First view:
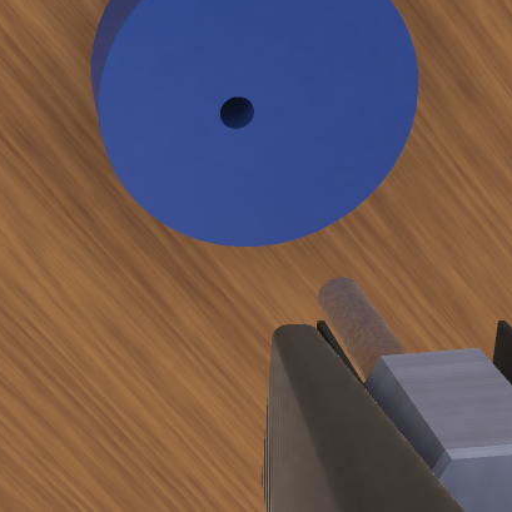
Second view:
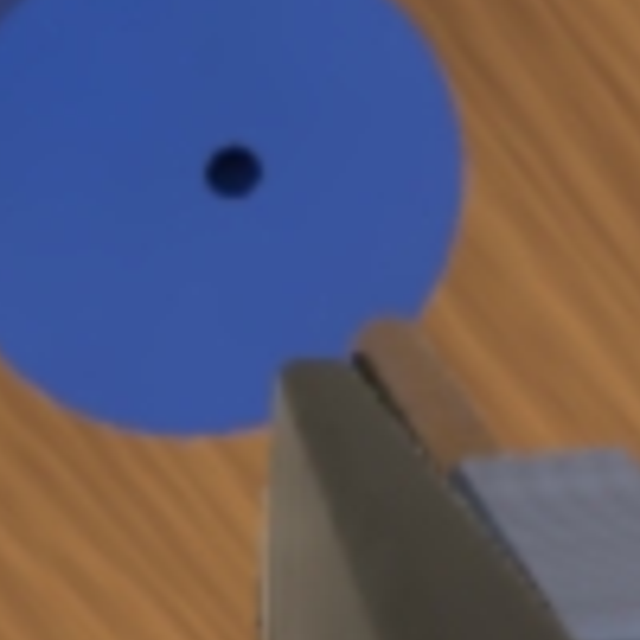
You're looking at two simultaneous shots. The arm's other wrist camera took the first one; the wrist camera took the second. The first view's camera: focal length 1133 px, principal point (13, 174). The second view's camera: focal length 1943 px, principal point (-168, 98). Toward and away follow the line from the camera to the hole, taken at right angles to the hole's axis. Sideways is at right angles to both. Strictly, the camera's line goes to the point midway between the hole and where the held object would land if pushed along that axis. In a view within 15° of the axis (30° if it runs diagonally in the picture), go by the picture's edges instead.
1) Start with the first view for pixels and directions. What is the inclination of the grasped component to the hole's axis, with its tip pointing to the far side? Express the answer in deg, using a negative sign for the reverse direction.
4
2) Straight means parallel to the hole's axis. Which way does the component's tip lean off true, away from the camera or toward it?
Away
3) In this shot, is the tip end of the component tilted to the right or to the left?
It's tilted to the left.
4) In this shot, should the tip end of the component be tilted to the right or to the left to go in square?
It should be tilted to the right.
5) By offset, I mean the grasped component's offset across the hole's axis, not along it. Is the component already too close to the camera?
No
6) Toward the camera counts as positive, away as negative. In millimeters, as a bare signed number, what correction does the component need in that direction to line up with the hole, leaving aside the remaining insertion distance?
3.0
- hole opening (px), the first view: (237, 112)
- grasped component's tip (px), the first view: (339, 297)
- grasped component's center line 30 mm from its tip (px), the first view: (440, 444)
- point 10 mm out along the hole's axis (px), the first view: (249, 135)
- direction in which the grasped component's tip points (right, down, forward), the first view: [0.00, -0.29, 0.96]
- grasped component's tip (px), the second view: (387, 349)
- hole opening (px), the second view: (233, 172)
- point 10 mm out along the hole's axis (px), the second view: (257, 202)
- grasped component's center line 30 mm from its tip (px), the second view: (557, 610)
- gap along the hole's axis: 53.7 mm
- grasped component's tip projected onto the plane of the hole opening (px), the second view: (218, 144)
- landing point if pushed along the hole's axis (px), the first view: (245, 129)
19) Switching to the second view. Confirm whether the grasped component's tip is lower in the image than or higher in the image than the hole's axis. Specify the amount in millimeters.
higher, 2.6 mm
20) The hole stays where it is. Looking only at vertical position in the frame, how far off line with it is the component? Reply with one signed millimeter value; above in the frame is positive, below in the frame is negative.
+2.6 mm
